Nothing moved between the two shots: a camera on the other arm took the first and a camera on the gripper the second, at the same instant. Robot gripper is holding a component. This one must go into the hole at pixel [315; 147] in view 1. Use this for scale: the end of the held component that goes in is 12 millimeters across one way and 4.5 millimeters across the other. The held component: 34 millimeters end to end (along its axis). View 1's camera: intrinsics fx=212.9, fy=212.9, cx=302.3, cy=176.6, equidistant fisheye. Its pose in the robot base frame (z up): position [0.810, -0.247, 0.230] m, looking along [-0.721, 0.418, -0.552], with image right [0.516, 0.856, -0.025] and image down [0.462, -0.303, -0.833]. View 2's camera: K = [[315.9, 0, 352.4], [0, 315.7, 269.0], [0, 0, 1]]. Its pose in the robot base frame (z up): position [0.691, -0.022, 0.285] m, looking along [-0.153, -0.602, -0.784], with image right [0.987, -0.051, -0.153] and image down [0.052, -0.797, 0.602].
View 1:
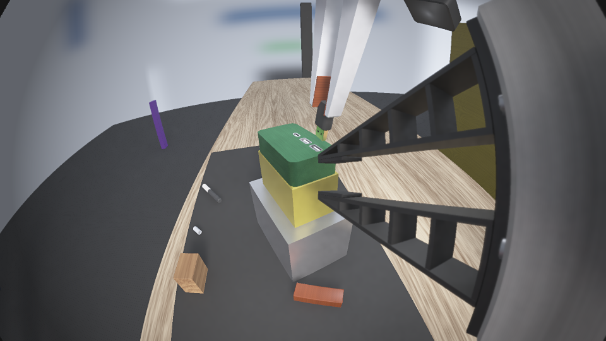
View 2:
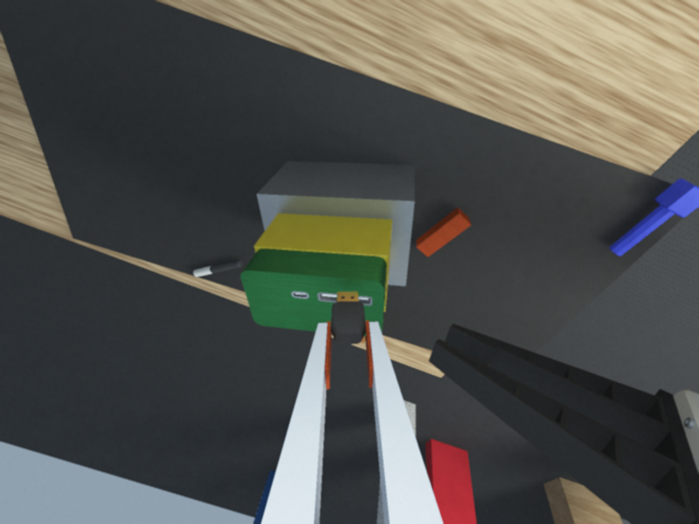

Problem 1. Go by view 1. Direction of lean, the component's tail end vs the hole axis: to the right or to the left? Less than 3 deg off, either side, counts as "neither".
right

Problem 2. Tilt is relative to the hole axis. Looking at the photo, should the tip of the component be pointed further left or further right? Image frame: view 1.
It should be pointed further right.

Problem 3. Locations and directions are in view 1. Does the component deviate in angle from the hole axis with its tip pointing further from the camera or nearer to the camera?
further

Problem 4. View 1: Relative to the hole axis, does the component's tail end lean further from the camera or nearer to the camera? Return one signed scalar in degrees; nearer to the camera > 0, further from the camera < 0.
6

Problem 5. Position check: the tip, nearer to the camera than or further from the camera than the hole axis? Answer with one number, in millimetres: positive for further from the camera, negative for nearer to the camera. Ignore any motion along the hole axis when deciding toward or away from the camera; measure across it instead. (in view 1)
10.1
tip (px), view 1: (320, 137)
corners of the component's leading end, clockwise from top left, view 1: (315, 134), (319, 134), (326, 140), (322, 141)
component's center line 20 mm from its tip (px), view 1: (324, 118)
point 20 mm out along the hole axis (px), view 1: (315, 126)
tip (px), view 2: (347, 294)
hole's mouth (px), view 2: (359, 300)
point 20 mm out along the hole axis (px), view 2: (355, 325)
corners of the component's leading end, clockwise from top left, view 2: (337, 291), (358, 291), (358, 297), (337, 297)
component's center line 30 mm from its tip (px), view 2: (348, 332)
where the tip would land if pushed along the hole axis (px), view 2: (349, 287)
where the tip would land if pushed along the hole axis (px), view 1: (320, 143)
